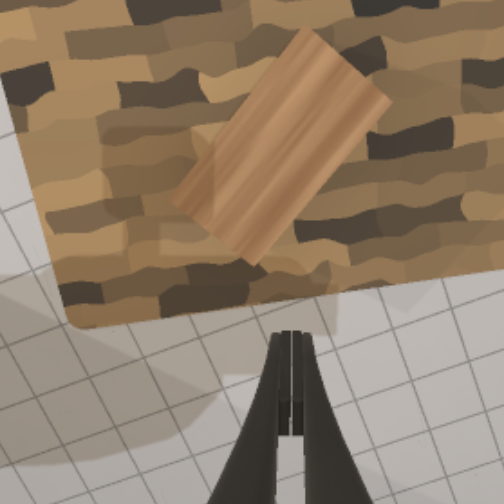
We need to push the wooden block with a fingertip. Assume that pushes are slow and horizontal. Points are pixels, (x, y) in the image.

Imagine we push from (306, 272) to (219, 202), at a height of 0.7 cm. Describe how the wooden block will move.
It slides, and turns clockwise by about 30° (seen from above).

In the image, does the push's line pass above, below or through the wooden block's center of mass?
Below it

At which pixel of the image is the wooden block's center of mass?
(279, 147)
